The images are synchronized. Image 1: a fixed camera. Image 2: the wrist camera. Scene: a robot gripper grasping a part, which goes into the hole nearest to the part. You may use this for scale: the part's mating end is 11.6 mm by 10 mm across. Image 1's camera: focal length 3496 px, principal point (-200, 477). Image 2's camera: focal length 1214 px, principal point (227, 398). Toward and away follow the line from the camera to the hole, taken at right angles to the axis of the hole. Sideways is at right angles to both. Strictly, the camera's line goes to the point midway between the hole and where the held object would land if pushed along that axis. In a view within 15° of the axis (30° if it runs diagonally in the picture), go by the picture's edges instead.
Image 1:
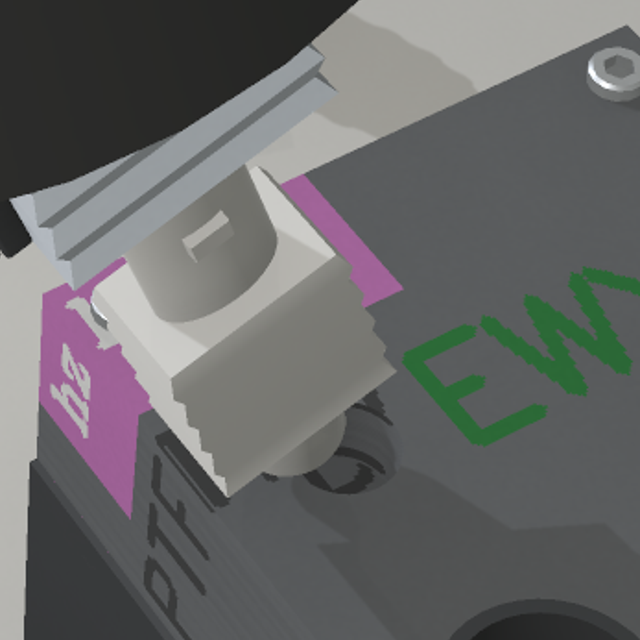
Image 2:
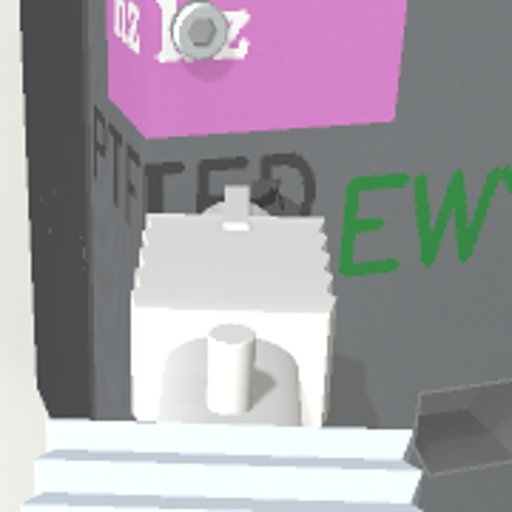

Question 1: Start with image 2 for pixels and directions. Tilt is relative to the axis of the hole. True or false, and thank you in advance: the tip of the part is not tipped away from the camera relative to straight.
False
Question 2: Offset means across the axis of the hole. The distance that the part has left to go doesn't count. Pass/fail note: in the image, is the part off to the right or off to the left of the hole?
Off to the left
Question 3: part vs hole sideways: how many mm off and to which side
3 mm, left
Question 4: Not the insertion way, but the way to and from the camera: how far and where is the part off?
5 mm too close to the camera
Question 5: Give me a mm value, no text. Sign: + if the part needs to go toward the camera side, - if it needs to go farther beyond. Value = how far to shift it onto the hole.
-5
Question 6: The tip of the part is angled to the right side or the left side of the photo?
It is angled to the right side.
